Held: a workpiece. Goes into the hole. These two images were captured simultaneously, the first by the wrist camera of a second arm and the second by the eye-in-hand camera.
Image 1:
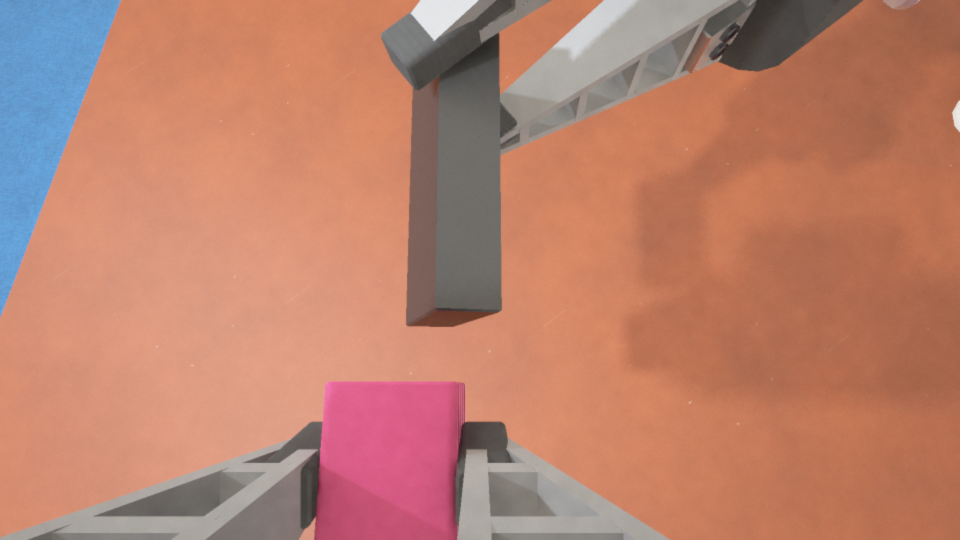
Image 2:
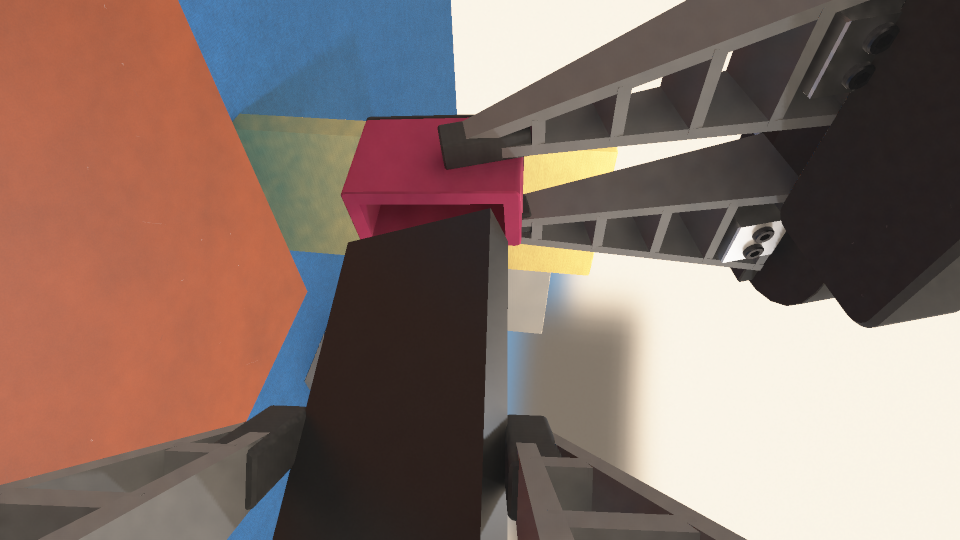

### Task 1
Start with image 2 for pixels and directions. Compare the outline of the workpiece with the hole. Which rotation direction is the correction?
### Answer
Clockwise

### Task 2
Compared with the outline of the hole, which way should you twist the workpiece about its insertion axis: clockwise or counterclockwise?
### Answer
Twist it clockwise.

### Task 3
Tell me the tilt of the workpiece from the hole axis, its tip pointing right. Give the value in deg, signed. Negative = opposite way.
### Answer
-2

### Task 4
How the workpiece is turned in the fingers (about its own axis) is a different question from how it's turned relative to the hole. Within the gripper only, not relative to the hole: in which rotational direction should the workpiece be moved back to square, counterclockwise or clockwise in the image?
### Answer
Clockwise

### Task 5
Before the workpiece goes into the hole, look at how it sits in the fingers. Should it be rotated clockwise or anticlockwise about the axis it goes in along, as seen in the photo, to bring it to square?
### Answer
It should be rotated clockwise.

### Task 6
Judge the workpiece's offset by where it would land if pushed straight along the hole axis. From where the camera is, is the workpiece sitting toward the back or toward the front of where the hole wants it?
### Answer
front

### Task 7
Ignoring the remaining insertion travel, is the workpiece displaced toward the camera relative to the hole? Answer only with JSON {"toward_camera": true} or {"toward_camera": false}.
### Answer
{"toward_camera": true}

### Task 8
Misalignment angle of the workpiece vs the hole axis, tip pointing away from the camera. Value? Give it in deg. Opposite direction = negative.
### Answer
1
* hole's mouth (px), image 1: (410, 382)
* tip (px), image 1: (446, 320)
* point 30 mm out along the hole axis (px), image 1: (415, 234)
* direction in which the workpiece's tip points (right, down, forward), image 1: [0.00, 0.98, -0.19]
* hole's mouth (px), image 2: (434, 221)
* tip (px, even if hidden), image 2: (427, 240)
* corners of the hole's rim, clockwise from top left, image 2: (359, 204), (503, 204), (505, 237), (372, 236)
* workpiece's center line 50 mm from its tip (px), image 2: (397, 472)
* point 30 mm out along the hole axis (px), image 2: (415, 324)
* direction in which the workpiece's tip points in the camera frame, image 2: [0.04, -0.81, 0.59]
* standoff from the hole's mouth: 11.9 mm
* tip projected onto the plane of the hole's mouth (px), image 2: (434, 202)
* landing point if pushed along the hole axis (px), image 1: (445, 382)
